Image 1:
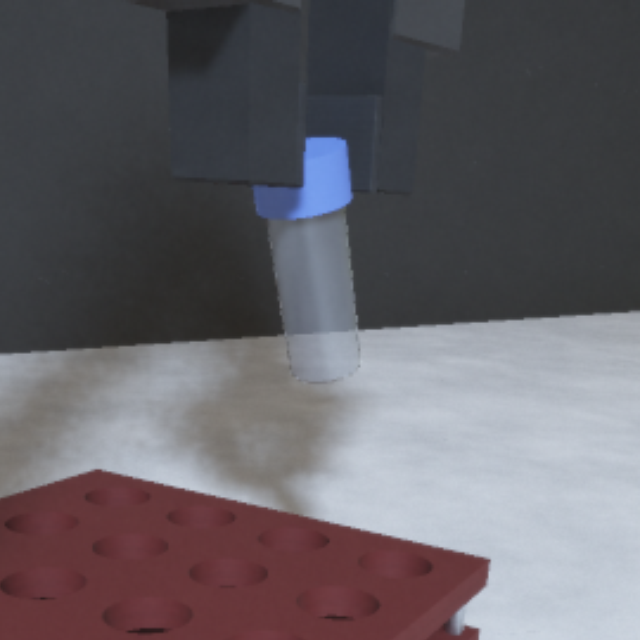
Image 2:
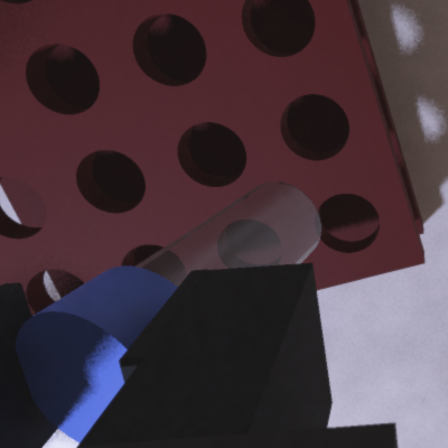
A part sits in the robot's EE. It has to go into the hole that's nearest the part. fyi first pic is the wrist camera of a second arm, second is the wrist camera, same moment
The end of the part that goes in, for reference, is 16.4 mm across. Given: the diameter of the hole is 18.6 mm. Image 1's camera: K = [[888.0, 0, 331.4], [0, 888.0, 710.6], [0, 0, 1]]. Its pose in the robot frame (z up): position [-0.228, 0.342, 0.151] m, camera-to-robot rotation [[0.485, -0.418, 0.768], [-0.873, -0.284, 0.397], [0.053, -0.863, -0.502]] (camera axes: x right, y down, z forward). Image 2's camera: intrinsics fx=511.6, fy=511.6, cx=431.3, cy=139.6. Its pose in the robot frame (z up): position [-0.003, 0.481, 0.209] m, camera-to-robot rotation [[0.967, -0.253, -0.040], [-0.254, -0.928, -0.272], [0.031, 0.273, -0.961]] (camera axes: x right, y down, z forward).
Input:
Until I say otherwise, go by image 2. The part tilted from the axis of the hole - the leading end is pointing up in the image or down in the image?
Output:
up
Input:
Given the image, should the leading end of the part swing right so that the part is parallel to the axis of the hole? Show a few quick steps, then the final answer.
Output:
Leading end at [284, 218]
30 mm back along its center line: [173, 311]
If it were straight, that would be at [231, 310]
The difference has a component of 62.2 px left
At about 7.29 px/mm, that's 62.2 / 7.29 = 8.5 mm
Its tail end leans asin(8.5 / 30) = 16° that way, so its leading end points right
So: no
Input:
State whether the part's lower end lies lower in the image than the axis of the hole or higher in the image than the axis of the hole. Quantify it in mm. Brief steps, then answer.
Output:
Leading end at [284, 218], hole at [315, 127]
Gap along the axis ≈ 42.4 mm
Pushed straight in, it lands at [322, 153]
Its miss has a component of 25.8 px down in the image
Scale that way ≈ 3.54 px/mm
Offset = 25.8 / 3.54 = 7.3 mm
So: 7.3 mm lower
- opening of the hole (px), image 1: [293, 539]
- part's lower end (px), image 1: [326, 370]
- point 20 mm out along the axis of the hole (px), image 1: [296, 461]
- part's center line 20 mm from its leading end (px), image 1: [314, 279]
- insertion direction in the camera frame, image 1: [-0.05, 0.86, 0.50]
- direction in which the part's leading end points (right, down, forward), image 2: [0.25, -0.29, 0.92]
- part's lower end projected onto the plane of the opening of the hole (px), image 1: [318, 545]
